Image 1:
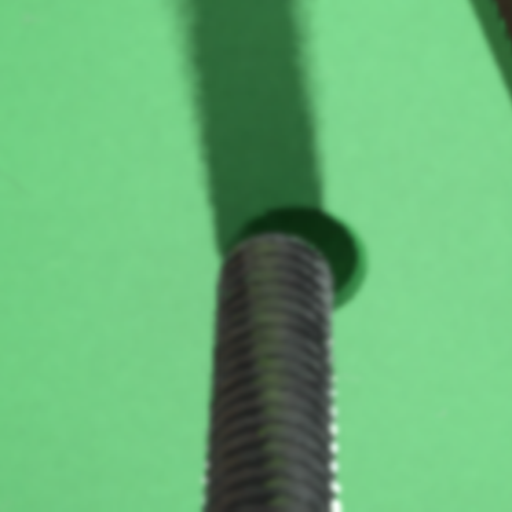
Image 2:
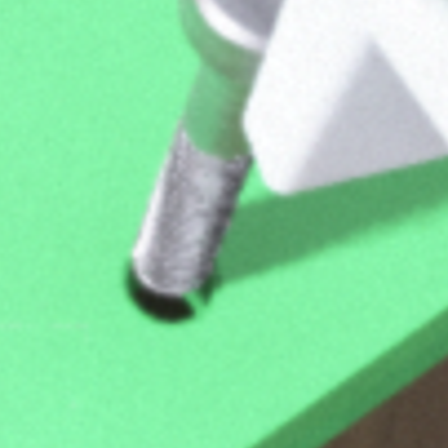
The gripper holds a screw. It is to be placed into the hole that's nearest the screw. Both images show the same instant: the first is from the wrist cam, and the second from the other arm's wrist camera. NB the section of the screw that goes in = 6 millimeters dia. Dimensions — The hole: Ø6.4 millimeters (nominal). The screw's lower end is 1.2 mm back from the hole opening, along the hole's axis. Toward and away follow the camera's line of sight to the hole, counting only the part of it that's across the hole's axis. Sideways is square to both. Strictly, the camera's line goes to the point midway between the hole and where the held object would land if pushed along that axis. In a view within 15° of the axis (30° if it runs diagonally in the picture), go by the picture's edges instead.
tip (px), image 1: (274, 278)
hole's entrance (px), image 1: (296, 263)
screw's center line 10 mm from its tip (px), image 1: (271, 435)
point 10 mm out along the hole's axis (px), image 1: (298, 421)
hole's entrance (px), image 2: (171, 281)
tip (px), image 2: (171, 260)
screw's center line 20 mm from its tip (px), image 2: (220, 131)
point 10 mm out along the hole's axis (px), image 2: (192, 222)
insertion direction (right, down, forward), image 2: [0.02, 0.40, 0.91]
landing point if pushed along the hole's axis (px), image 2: (168, 267)
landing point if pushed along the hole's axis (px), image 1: (274, 261)

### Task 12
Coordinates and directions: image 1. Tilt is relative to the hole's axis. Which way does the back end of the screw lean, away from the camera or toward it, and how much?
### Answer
Toward the camera, 2 degrees.

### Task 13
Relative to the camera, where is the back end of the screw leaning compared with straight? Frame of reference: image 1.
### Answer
Toward the camera

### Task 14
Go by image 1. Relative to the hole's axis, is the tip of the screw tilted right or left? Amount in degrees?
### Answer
1° right

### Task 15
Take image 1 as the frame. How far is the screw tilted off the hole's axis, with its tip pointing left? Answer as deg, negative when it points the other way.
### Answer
-1
